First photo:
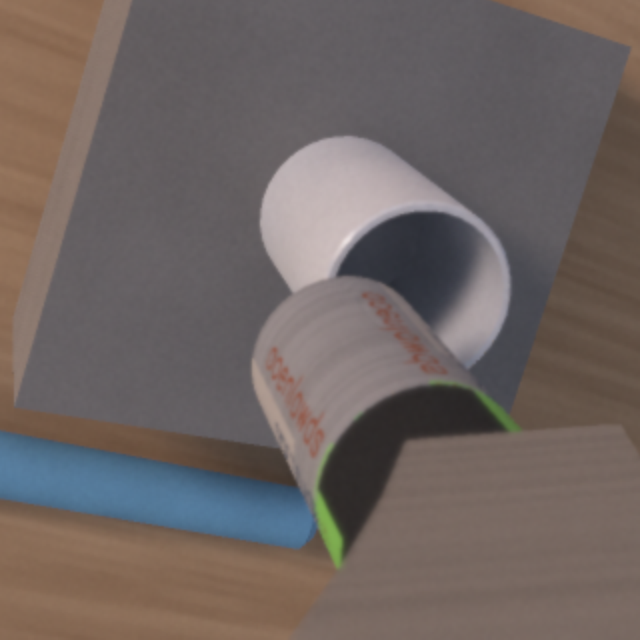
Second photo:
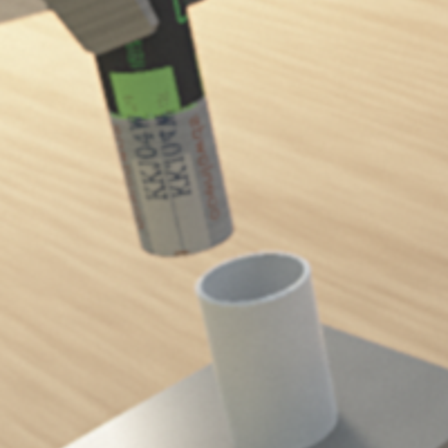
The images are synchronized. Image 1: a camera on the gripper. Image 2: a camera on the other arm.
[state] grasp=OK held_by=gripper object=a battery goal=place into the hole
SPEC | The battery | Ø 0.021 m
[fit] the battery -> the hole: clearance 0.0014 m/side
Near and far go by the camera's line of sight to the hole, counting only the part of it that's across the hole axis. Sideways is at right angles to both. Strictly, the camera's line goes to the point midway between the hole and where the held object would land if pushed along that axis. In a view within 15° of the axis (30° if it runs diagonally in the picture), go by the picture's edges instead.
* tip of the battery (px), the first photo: (339, 358)
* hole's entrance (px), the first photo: (419, 298)
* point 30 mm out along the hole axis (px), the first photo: (499, 384)
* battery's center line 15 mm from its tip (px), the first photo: (371, 407)
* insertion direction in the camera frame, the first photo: [-0.37, -0.22, 0.91]
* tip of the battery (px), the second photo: (188, 237)
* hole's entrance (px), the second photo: (253, 276)
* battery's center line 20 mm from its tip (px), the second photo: (170, 158)
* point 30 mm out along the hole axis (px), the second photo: (228, 159)
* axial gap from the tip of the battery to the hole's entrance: 10.5 mm
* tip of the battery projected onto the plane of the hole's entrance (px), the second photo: (197, 277)
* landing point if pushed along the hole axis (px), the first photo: (319, 329)

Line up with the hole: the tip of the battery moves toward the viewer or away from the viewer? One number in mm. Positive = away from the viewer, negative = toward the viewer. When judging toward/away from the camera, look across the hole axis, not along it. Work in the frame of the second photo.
-5.9

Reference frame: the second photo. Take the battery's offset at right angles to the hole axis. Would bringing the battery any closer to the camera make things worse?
No

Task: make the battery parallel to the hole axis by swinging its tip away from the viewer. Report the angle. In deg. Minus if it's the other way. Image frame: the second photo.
0

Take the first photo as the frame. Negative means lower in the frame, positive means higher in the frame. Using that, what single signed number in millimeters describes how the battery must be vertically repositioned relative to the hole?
+2.4 mm
